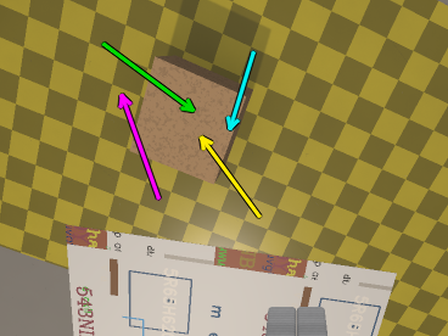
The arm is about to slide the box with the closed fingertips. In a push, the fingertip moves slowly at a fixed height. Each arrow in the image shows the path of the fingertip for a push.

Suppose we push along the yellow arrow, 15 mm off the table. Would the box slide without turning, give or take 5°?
No
